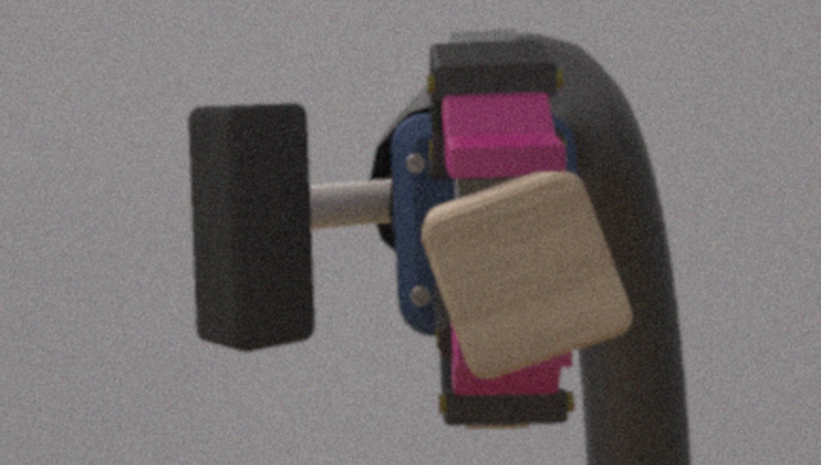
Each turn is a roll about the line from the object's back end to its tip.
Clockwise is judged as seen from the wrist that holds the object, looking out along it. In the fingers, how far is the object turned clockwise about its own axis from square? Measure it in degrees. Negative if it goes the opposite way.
+18
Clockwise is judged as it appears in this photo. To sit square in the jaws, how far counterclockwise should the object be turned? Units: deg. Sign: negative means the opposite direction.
-18
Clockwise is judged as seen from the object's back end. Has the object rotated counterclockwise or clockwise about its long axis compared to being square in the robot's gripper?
Clockwise
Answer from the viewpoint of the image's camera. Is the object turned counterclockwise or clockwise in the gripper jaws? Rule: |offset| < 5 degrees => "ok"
Counterclockwise
